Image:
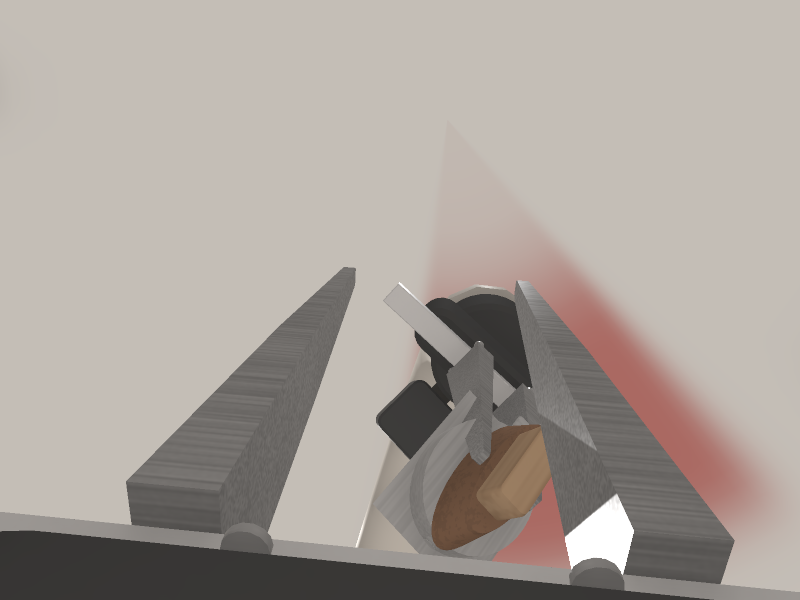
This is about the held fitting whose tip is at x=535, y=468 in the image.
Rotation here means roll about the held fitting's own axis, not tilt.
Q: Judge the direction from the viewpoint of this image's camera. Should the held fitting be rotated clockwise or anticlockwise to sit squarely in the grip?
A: anticlockwise
